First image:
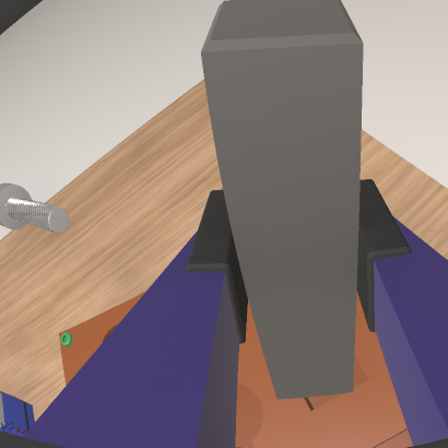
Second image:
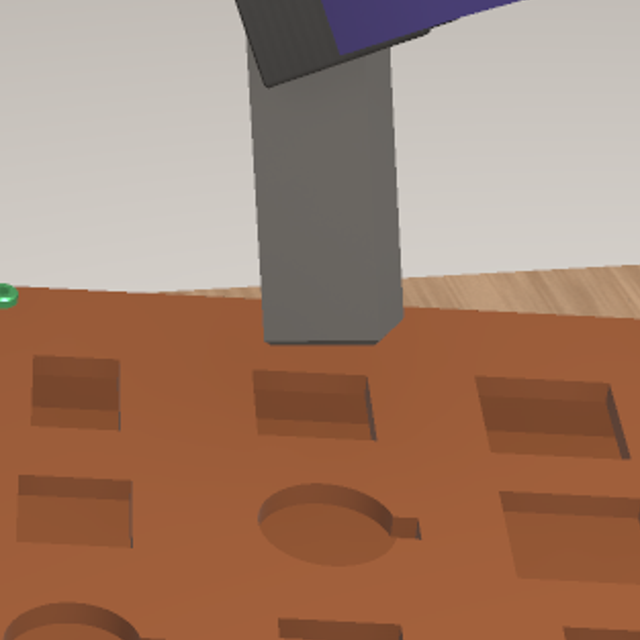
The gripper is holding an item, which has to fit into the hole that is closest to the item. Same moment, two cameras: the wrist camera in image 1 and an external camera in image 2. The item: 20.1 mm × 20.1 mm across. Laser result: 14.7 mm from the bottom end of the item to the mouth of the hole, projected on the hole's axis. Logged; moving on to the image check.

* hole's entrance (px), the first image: (324, 369)
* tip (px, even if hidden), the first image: (311, 367)
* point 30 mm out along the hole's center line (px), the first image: (287, 349)
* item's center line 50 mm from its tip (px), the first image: (298, 257)
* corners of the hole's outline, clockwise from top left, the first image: (283, 357), (337, 327), (369, 379), (310, 410)
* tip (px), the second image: (335, 335)
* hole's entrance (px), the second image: (313, 404)
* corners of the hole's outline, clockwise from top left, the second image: (251, 369), (367, 375), (377, 440), (257, 434)
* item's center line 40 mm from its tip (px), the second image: (322, 106)
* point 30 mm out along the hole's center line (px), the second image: (331, 259)
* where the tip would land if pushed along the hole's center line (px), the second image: (326, 405)
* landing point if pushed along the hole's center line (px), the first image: (327, 374)
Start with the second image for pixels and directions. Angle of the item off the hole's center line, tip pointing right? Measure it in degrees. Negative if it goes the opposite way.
10
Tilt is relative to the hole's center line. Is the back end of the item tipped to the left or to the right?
left
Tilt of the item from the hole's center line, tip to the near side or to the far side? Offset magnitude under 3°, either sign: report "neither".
near side
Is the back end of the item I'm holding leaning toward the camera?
No.
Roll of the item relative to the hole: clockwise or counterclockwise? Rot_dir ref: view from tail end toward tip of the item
clockwise
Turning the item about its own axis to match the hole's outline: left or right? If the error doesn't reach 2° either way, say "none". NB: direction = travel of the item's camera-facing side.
right
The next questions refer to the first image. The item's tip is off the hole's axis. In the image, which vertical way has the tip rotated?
Down
